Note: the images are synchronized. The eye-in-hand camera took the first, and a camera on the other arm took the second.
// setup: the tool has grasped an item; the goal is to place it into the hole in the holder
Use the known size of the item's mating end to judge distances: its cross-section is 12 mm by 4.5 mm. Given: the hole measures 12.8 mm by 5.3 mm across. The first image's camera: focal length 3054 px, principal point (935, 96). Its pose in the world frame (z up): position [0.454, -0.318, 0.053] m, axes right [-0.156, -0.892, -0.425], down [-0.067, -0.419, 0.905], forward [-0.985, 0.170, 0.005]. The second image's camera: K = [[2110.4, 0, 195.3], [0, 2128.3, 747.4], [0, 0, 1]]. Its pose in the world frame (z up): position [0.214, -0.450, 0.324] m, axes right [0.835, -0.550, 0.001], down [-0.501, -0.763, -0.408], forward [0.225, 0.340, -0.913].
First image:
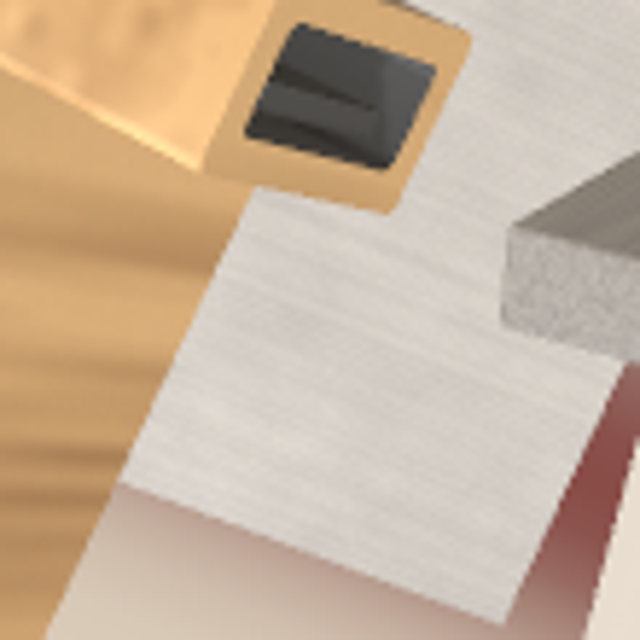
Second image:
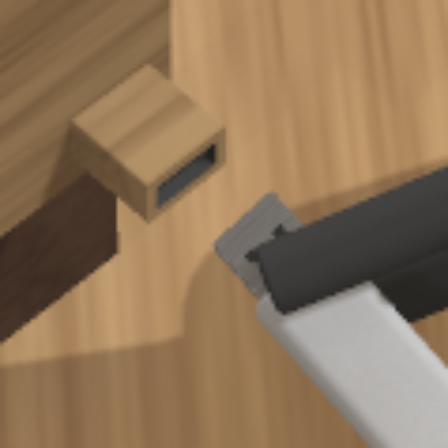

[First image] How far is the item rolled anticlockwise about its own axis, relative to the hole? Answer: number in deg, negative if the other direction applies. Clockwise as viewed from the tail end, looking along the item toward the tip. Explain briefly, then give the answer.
Across its tip, its midline runs from (564, 284) to (574, 183)
Matched to the hole, that would run from (555, 287) to (583, 182)
So it's rolled about 21° anticlockwise
So: 21
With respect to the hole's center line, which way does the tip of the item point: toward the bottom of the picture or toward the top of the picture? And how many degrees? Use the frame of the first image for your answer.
12° down
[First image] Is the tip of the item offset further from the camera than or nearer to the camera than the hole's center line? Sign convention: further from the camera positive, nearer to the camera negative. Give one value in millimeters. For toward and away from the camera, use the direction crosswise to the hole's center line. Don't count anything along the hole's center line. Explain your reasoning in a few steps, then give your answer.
The first image: tip at (569, 234), hole at (344, 100)
The second image: tip at (243, 220), hole at (186, 175)
Let g be the gap along the axis, d the offset away from the first image's camera, and s the offset downward in the first image
s ≈ 0.7 mm
In the first image it looks 10.7 mm out along the axis: 0.87 g + 0.5 d = 10.7
In the second image it looks -0.4 mm across the axis (down is positive): 0.82 d - 0.57 s = -0.4
Solving: g = 12.3 mm, d = 0.0 mm
So: 0.0
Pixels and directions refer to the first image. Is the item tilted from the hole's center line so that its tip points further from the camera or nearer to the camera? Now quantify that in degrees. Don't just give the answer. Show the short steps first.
If it were straight, the item would be seen about 65° from end-on
It's seen about 67° from end-on
Its tail end leans 67 - 65 = 2° further from the camera, so its tip points nearer to the camera
So: 2° nearer
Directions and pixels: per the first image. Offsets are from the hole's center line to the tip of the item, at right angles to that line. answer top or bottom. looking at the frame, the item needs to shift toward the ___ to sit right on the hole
top
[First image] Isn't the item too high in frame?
No
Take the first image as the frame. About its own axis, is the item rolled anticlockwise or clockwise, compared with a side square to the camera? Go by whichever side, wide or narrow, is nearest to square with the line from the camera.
anticlockwise
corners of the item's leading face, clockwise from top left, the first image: (506, 223), (637, 147), (626, 244), (496, 328)
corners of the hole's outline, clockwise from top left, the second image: (155, 187), (216, 141), (216, 163), (156, 210)
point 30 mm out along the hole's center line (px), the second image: (325, 294)
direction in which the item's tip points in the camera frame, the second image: [-0.64, -0.76, 0.12]
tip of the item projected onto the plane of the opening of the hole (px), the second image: (186, 172)
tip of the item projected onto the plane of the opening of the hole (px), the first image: (336, 114)
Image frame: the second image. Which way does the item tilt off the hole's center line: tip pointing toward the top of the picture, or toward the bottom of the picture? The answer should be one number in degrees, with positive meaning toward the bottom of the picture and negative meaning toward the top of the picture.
-8
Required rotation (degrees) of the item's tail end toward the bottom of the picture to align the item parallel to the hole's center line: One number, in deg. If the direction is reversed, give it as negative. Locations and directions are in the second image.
-8
